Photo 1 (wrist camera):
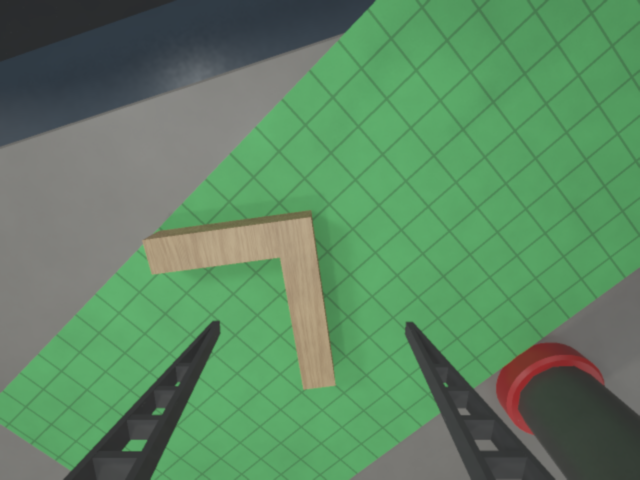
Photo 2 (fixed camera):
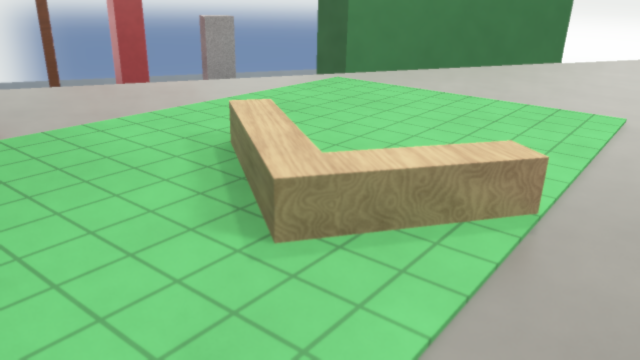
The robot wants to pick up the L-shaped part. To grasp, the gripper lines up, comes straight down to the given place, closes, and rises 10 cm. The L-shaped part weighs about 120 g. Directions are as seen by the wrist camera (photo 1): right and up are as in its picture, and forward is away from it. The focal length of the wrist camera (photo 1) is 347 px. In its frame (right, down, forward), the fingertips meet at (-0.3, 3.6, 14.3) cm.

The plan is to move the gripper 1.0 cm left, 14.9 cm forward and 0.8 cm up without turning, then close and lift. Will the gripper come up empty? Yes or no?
No
